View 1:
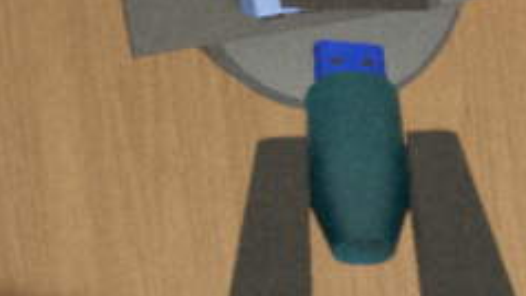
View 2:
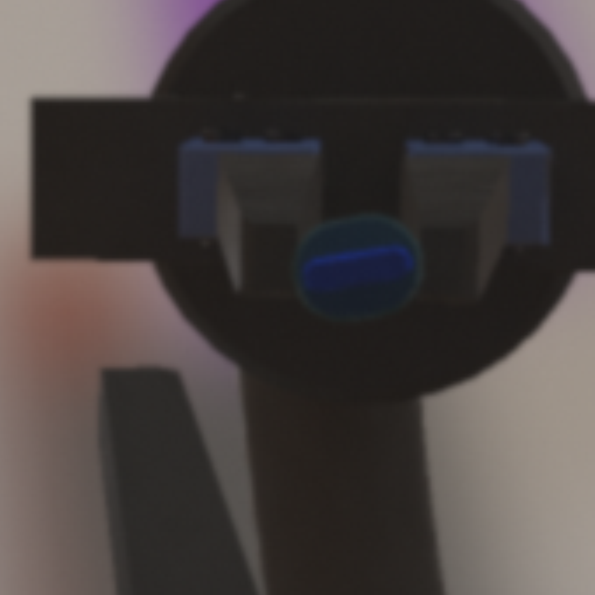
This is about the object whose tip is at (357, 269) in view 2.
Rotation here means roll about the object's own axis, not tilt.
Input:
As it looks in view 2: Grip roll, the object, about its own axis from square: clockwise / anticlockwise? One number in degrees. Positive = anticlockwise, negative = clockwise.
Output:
11
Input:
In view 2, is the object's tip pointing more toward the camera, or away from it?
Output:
Toward
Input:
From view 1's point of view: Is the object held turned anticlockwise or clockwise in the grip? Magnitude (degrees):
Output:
Clockwise, 11°
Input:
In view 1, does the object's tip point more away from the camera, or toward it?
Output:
Away
